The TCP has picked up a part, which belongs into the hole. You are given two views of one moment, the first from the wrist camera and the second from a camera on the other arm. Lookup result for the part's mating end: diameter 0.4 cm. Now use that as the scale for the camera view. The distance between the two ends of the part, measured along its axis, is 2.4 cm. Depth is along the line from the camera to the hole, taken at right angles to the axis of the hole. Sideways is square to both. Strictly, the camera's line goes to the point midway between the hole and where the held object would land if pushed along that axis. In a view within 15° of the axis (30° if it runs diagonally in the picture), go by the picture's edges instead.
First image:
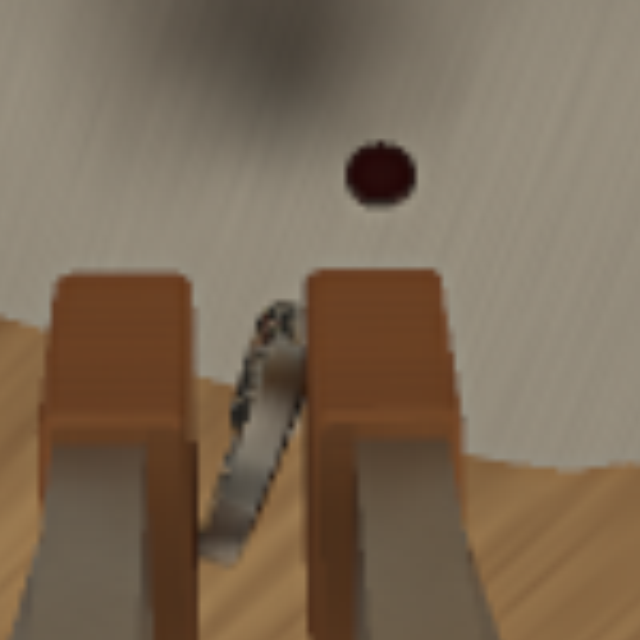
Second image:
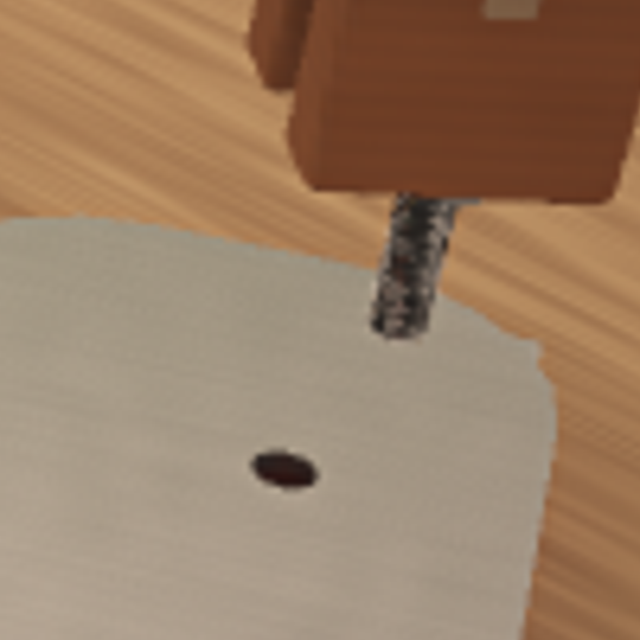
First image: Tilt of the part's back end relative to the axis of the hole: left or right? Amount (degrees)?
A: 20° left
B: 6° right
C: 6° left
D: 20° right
C
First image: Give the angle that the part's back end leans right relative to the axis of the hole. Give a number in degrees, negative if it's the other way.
-6
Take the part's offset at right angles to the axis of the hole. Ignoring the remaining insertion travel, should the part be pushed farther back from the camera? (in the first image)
No.
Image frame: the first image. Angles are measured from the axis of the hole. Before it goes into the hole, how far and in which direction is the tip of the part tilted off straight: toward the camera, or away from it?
3° away from the camera
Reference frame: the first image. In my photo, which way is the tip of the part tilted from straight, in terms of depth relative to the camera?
Away from the camera
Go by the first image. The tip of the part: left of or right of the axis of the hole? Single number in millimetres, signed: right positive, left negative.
-6
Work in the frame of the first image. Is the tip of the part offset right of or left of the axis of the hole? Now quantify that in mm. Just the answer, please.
left, 6 mm
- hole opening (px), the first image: [380, 175]
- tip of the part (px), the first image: [288, 329]
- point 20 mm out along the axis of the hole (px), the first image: [389, 309]
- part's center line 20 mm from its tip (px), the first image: [248, 474]
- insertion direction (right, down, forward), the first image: [0.02, -0.26, 0.97]
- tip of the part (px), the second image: [396, 327]
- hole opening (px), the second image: [284, 470]
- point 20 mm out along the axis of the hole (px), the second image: [342, 226]
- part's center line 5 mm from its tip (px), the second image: [410, 267]
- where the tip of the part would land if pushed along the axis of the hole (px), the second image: [347, 520]
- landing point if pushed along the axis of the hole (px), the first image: [289, 222]
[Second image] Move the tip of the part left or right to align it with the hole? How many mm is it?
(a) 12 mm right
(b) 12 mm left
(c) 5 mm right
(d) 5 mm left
d
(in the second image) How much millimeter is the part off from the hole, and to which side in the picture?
5 mm to the right
